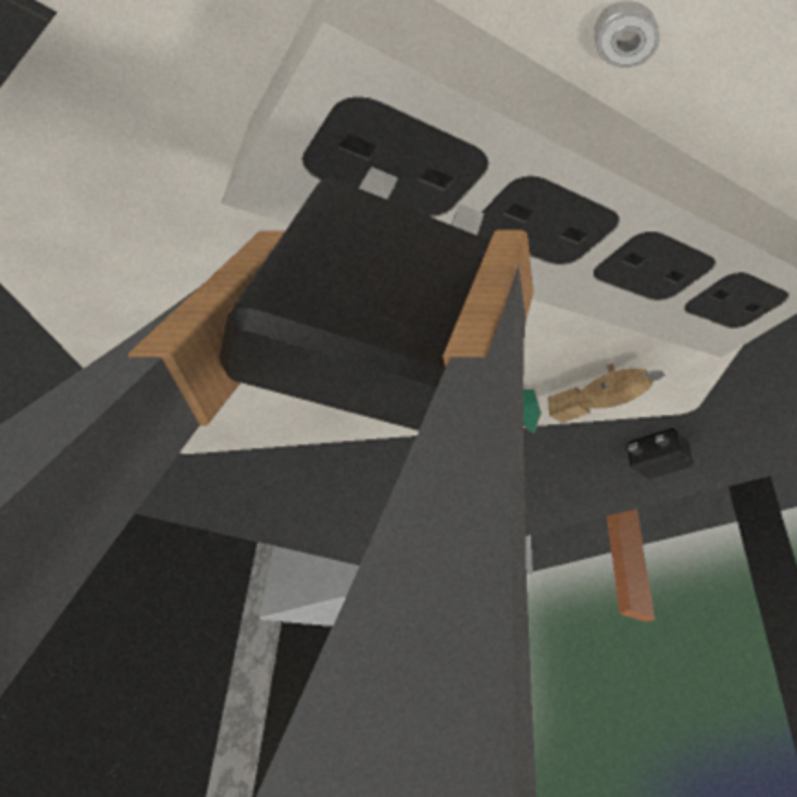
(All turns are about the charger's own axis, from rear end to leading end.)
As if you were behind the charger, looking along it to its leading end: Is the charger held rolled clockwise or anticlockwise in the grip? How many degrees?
31° clockwise
